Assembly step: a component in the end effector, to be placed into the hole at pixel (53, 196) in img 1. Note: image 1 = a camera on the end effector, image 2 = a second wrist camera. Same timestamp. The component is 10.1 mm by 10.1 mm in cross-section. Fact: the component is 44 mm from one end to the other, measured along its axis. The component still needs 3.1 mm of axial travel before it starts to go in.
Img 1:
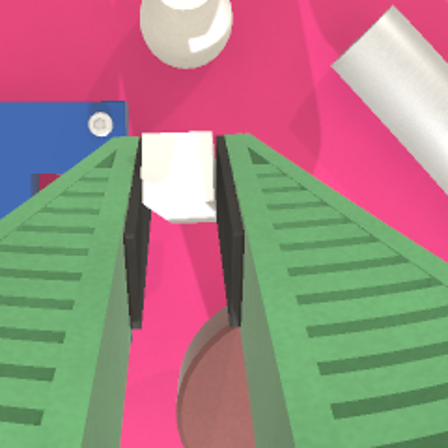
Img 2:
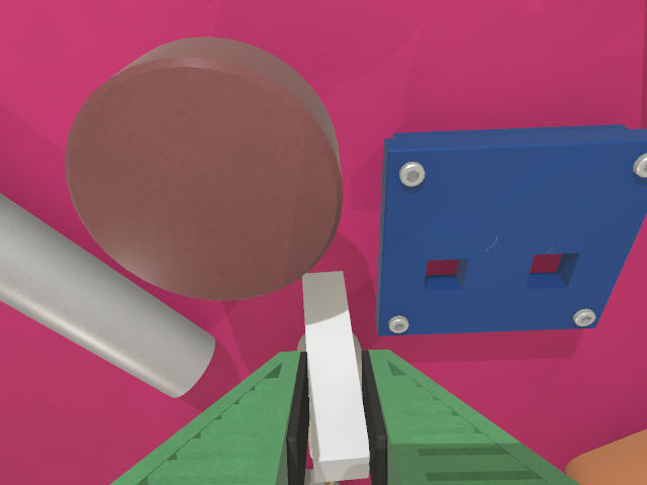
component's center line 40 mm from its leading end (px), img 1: [179, 171]
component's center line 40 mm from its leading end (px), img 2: [339, 445]
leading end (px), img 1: [194, 199]
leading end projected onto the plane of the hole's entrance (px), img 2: [322, 278]
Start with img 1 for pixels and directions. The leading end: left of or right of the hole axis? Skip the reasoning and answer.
right
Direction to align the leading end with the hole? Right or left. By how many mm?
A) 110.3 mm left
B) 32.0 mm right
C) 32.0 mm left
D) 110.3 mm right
C
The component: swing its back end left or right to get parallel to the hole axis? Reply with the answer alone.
right
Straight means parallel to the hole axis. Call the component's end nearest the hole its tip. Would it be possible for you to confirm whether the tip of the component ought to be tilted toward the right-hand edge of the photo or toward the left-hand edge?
It ought to be tilted toward the left-hand edge.
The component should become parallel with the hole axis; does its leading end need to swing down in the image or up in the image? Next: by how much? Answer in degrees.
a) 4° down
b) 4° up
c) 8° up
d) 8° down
c
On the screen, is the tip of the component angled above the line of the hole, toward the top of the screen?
No
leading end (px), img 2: [322, 285]
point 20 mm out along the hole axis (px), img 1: [28, 198]
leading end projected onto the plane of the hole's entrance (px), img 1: [194, 199]
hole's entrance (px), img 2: [445, 275]
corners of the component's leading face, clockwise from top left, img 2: [301, 273], [342, 270], [342, 297], [304, 300]
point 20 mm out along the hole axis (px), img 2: [467, 332]
